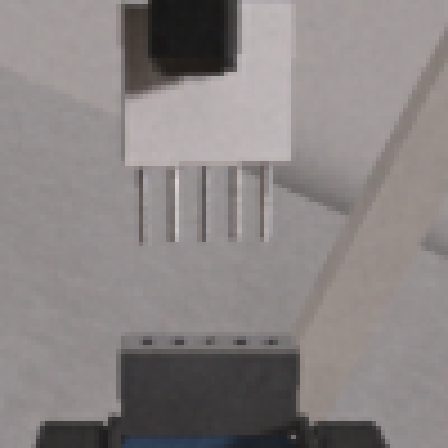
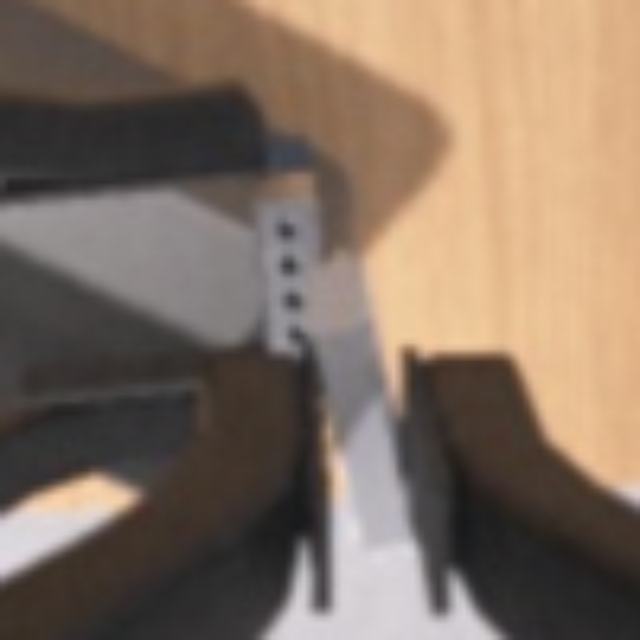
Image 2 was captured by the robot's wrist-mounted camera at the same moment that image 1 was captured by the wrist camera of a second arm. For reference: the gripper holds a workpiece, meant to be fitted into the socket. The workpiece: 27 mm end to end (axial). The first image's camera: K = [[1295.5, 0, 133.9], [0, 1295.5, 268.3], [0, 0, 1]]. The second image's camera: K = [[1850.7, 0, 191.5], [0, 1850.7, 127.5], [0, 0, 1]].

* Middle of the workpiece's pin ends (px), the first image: (204, 240)
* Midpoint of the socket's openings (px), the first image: (208, 341)
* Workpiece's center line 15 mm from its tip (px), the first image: (205, 110)
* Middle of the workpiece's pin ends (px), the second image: (358, 329)
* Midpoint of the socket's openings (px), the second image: (294, 301)
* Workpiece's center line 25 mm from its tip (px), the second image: (363, 432)
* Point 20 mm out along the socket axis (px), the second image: (299, 374)
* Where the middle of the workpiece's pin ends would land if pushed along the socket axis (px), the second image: (352, 293)
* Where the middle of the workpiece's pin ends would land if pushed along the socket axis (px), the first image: (203, 327)
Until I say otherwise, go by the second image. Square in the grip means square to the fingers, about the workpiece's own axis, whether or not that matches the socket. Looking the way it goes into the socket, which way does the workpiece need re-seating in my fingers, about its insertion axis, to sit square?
Clockwise
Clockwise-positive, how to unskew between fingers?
+13°
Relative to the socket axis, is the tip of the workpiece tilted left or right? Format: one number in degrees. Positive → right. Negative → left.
+2
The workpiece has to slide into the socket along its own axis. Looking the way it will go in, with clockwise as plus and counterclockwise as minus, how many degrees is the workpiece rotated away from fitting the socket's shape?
-7°
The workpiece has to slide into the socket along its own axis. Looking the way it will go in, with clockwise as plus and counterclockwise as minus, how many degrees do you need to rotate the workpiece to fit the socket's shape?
+7°
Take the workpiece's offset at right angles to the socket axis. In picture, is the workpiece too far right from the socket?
Yes
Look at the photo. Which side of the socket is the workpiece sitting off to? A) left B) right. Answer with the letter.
B
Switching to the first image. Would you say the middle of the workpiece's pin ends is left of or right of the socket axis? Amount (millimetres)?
Left, 0.6 mm
